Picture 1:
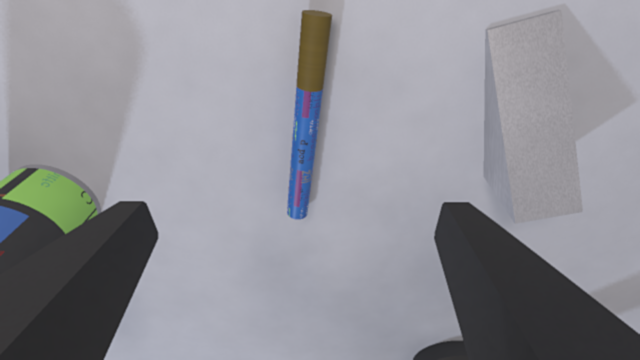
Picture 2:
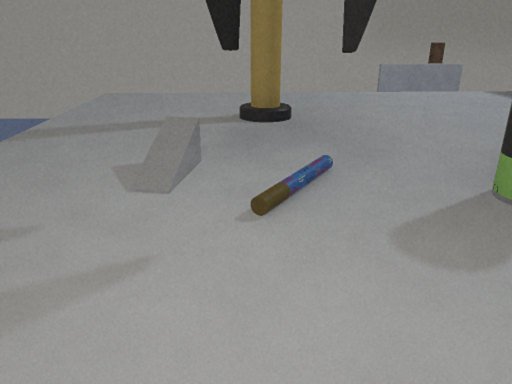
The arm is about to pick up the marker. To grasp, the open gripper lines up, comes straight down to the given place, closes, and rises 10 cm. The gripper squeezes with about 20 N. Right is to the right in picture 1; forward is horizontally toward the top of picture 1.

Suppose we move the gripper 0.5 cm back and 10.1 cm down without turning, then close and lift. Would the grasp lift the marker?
No.
